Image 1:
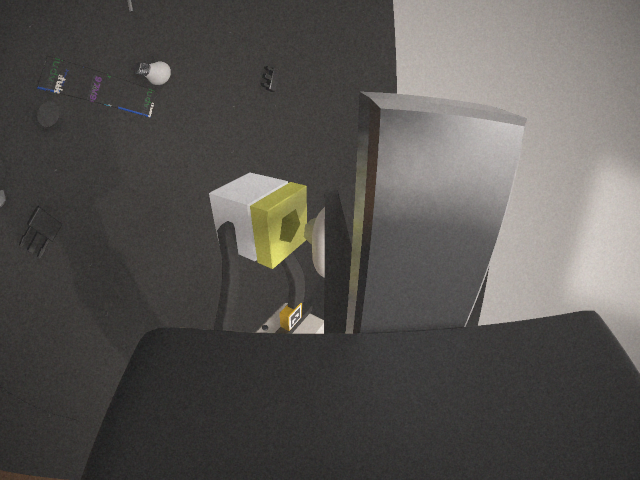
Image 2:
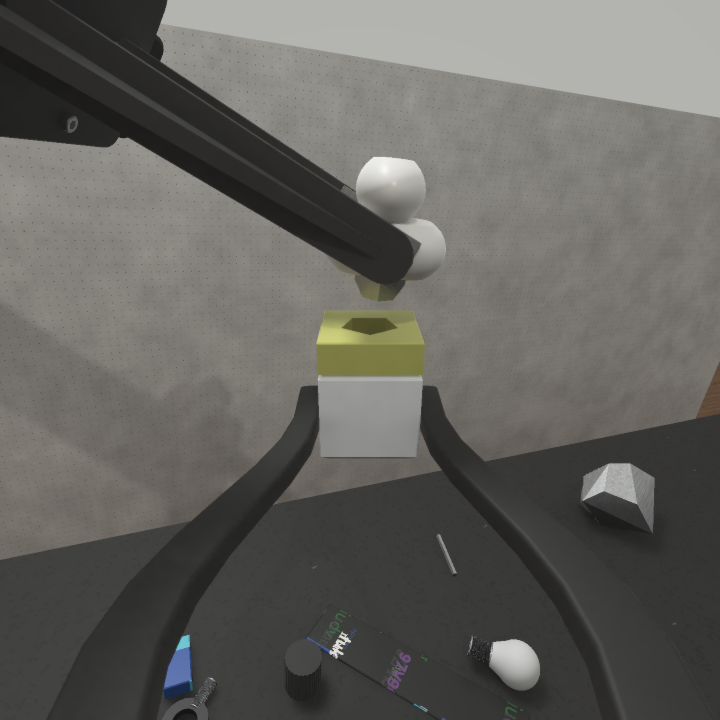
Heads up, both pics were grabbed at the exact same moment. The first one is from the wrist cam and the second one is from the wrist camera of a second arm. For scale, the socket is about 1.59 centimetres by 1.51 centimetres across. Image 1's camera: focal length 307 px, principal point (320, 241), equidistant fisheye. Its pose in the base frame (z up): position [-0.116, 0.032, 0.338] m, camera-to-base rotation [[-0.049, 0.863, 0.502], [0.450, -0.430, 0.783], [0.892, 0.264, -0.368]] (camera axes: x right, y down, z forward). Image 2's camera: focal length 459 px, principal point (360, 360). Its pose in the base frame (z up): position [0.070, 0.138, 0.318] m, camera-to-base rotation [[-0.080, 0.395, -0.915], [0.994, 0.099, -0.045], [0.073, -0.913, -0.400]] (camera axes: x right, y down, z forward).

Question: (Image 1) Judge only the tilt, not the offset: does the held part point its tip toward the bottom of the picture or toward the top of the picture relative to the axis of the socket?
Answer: down
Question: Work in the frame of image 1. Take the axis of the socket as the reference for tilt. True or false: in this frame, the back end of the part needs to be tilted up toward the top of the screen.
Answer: False
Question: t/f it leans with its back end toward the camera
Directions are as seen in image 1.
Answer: false
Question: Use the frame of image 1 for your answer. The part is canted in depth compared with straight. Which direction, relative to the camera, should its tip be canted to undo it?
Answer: Away from the camera
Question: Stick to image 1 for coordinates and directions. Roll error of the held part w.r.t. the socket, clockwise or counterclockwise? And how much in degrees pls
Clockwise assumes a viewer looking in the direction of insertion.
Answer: clockwise, 2°
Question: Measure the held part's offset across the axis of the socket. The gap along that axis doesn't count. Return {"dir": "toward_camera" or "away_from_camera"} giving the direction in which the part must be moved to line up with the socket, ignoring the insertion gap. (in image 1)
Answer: {"dir": "toward_camera"}
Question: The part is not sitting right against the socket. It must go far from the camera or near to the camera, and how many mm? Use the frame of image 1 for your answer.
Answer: Near to the camera, by 1.7 mm.
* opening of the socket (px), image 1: (290, 226)
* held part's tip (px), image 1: (308, 229)
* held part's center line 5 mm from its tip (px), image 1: (318, 232)
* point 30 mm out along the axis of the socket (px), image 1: (351, 247)
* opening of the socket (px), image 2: (369, 325)
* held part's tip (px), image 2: (377, 297)
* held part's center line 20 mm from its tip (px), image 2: (386, 222)
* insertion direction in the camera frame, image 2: [0.00, 0.92, 0.39]
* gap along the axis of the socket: 8.0 mm
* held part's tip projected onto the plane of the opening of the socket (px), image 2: (377, 324)
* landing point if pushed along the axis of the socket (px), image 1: (292, 224)
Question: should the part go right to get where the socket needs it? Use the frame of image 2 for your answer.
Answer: no
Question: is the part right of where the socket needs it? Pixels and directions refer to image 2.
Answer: yes
